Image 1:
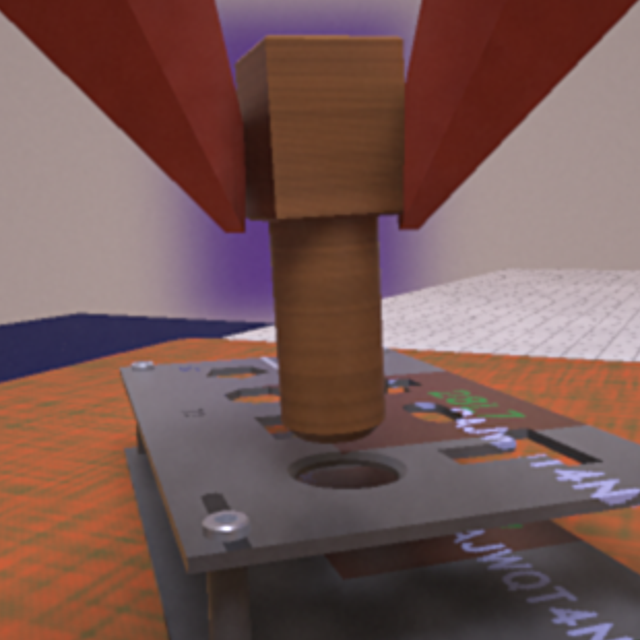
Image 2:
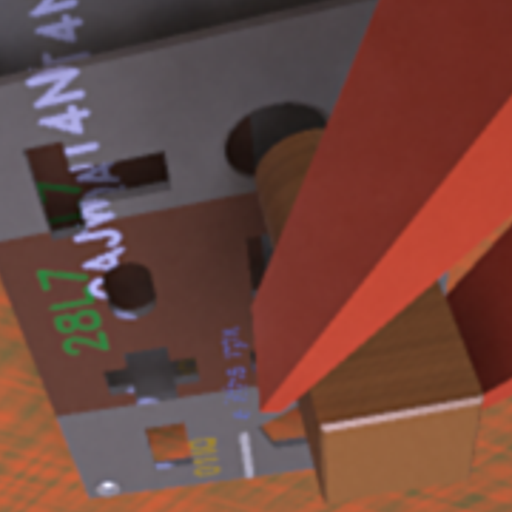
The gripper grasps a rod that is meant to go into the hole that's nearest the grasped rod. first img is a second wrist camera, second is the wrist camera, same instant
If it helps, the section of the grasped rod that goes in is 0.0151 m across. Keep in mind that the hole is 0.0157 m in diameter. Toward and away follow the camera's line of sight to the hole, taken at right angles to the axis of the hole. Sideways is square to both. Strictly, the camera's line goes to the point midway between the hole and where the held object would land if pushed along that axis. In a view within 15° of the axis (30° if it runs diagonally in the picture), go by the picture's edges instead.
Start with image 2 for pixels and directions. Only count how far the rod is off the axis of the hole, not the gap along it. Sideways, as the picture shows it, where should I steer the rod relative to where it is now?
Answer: Further left

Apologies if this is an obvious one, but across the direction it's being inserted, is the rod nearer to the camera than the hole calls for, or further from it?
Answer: nearer

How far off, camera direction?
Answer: 2.5 mm too close to the camera.

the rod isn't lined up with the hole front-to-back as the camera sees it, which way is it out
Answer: forward, toward the camera

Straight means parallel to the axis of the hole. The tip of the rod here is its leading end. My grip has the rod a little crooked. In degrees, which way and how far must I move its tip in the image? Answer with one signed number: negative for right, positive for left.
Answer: -3°
